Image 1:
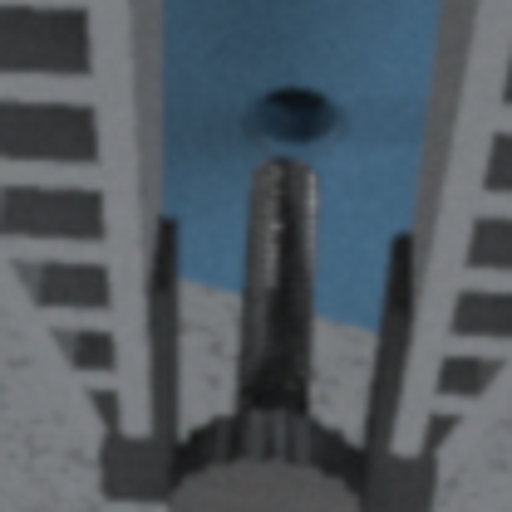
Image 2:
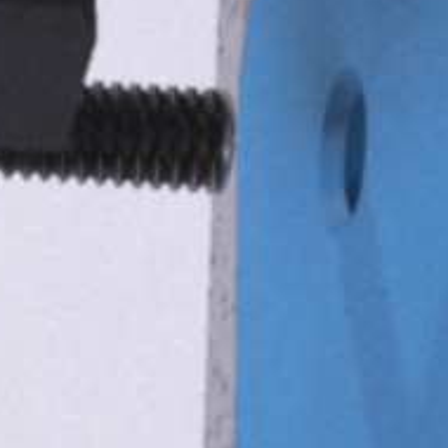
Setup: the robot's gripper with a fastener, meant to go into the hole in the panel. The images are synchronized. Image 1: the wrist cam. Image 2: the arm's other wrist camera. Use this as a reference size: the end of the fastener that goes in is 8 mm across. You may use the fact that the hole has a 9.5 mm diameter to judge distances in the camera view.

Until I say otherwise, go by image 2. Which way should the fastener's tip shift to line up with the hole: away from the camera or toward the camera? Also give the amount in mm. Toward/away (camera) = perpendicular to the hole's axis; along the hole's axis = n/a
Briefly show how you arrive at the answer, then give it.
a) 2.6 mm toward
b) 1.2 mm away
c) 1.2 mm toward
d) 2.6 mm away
Image 2: tip at [223, 142], hole at [341, 151]
Image 1: tip at [285, 178], hole at [294, 124]
Let g be the gap along the axis, d the offset away from image 2's camera, and s the offset downward in image 2
s ≈ 0.0 mm
In image 2 it looks 8.1 mm out along the axis: 0.97 g + 0.25 d = 8.1
In image 1 it looks -0.7 mm across the axis (right is positive): -0.58 d + 0.82 s = -0.7
Solving: g = 8.0 mm, d = 1.2 mm
Answer: c
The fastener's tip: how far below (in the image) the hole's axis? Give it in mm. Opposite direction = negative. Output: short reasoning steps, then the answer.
Tip at [223, 142], hole at [341, 151]
Gap along the axis ≈ 8.1 mm
Pushed straight in, it lands at [337, 151]
Its miss has a component of 0.5 px up in the image
Scale that way ≈ 14.02 px/mm
Offset = 0.5 / 14.02 = 0.0 mm
Answer: 0.0
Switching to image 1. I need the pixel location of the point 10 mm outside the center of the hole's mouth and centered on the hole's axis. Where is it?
[291, 185]
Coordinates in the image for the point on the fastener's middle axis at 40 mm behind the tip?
[268, 468]
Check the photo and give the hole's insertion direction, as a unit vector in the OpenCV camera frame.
[0.09, -0.82, 0.57]
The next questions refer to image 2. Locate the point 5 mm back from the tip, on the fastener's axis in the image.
[153, 137]
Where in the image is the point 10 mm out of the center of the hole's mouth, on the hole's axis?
[199, 140]
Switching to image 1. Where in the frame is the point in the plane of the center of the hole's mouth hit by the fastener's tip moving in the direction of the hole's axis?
[288, 129]
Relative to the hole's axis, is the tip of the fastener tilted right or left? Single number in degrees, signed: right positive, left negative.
0
